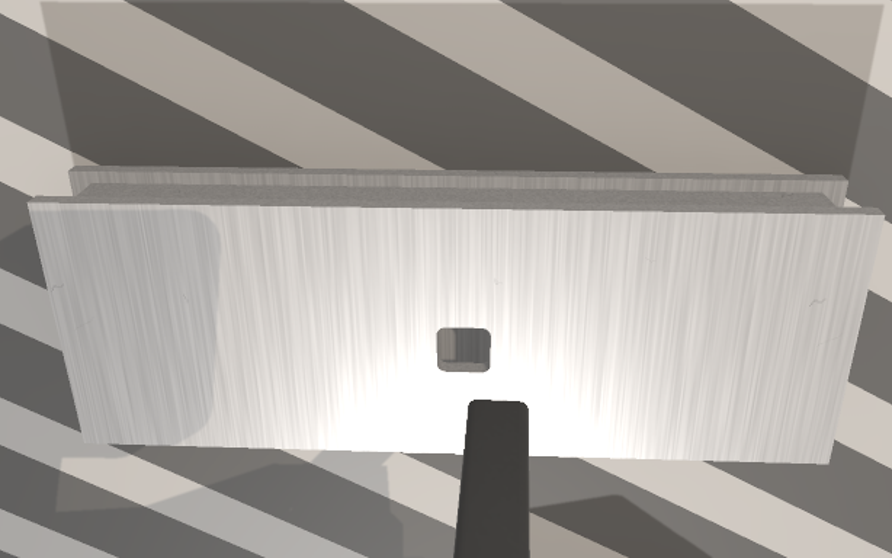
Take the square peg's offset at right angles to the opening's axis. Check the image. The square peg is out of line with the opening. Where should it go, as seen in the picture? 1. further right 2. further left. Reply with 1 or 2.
2

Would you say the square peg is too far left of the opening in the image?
No

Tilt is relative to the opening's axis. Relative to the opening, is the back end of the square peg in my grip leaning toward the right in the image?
No
